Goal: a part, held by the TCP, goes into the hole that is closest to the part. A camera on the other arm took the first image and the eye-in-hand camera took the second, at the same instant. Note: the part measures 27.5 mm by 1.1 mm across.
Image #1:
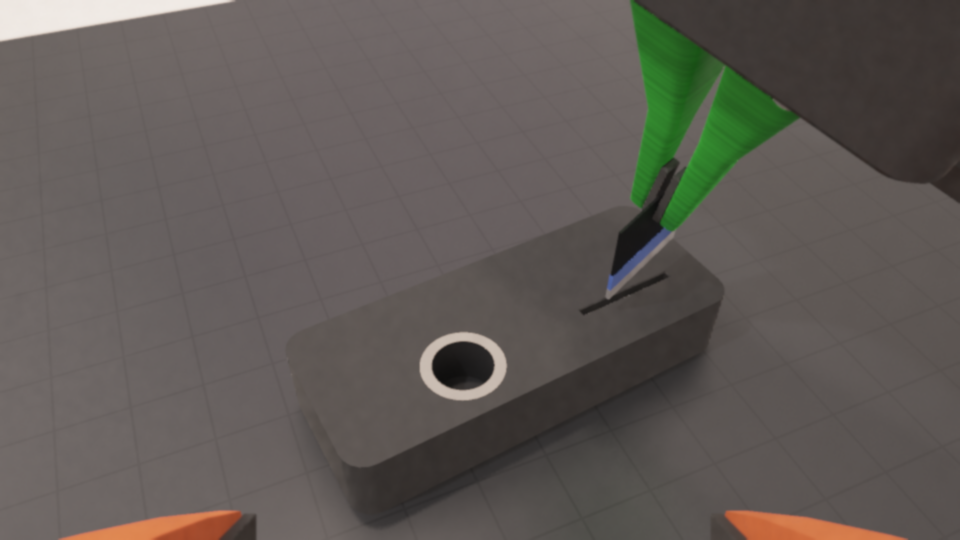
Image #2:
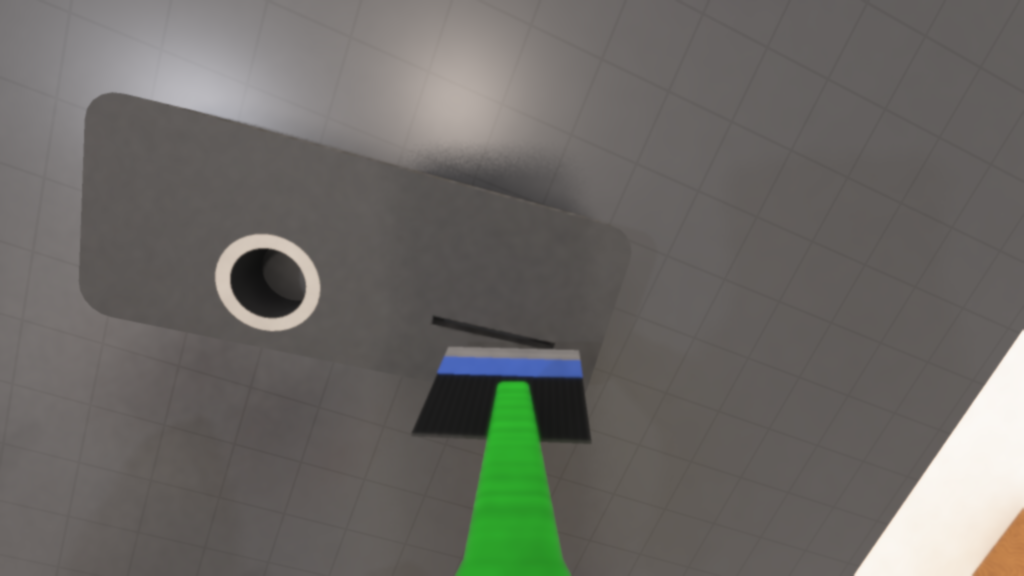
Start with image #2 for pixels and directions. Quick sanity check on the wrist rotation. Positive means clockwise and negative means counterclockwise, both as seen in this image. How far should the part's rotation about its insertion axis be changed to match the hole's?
15.6°
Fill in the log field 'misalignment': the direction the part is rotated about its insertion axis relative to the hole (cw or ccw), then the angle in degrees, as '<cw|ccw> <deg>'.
ccw 15.6
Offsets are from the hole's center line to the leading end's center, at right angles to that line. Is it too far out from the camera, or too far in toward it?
Too far out from the camera, 1 mm.
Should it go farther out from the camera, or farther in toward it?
Farther in toward the camera, 1 mm.
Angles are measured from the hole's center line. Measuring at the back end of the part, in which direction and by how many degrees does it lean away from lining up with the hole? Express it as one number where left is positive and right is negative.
+9.6°
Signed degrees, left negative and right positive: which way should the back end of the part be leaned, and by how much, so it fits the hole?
+9.6°
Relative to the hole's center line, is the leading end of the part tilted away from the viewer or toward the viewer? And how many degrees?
toward, 5.3 degrees
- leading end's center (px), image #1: [640, 266]
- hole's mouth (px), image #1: [625, 292]
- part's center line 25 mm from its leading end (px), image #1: [655, 204]
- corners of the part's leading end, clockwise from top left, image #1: [605, 297], [670, 235], [673, 237], [608, 299]
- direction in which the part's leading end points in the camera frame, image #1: [0.02, 0.58, 0.82]
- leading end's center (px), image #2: [512, 350]
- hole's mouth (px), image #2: [494, 334]
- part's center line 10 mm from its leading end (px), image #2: [509, 376]
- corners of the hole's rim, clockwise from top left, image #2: [433, 316], [555, 343], [552, 351], [431, 324]
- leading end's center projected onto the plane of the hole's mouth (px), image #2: [510, 337]
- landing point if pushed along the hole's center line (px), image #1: [636, 287]
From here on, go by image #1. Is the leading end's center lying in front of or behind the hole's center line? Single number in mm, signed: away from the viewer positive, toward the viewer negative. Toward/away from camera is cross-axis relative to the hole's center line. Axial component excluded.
+3
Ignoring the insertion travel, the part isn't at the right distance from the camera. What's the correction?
Bring it closer to the camera.
